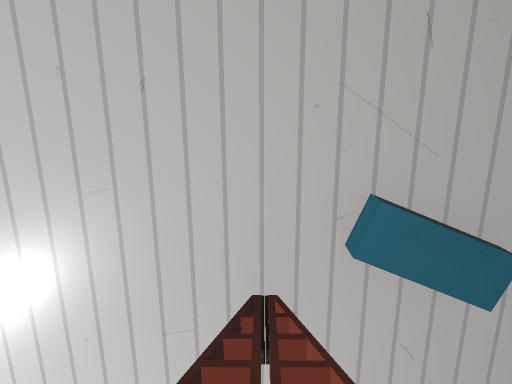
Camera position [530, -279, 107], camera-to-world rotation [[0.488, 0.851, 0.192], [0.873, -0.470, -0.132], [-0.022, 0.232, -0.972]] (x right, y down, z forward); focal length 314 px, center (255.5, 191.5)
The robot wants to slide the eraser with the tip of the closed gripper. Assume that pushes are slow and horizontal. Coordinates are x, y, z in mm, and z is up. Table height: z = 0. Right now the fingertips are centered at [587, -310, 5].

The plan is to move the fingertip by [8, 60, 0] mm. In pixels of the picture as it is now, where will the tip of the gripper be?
[429, 245]

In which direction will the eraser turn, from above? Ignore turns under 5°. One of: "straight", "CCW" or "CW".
CW
